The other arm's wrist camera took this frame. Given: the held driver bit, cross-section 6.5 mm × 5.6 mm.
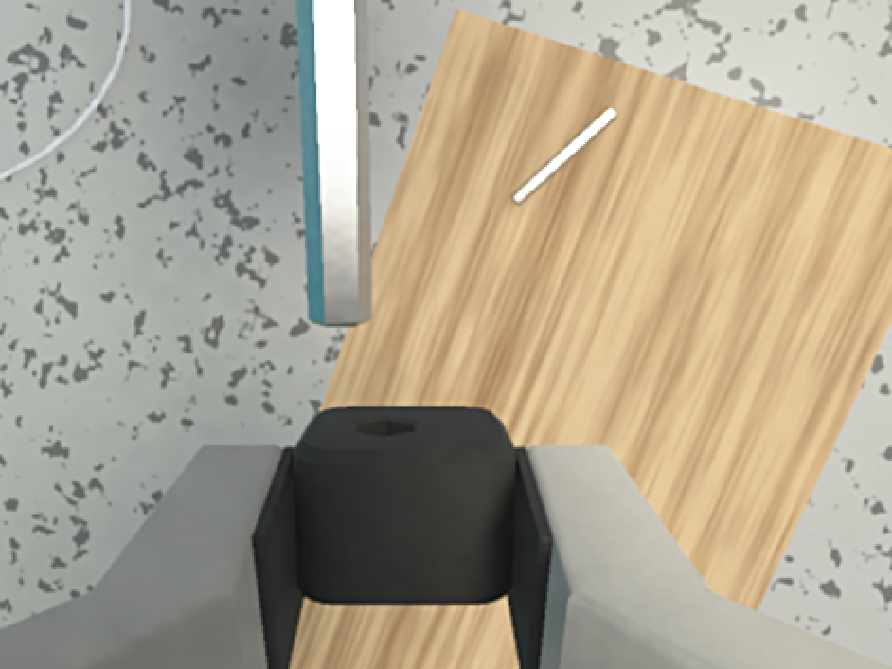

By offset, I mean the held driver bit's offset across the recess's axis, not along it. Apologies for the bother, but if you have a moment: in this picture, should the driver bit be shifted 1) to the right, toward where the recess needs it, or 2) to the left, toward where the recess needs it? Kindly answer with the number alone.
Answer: 1
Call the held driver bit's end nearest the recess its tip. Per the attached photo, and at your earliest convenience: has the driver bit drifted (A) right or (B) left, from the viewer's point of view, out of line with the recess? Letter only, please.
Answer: B
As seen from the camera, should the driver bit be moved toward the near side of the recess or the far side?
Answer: far
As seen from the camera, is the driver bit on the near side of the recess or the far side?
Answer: near
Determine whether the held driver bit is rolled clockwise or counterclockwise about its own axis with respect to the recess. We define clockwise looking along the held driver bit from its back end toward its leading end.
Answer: Clockwise
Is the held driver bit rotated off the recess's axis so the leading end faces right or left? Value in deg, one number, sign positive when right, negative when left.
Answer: 0
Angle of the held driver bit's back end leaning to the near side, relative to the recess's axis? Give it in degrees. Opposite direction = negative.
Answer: 2
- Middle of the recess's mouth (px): x=384, y=425
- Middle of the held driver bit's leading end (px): x=340, y=322
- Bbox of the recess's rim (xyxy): [354, 416, 413, 434]
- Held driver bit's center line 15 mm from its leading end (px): x=336, y=168
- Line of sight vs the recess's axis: 73°
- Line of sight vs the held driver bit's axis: 80°
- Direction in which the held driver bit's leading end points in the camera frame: [0.00, 0.98, 0.21]
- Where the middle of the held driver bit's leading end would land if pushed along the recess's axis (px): x=342, y=436
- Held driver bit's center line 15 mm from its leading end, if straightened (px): x=337, y=169
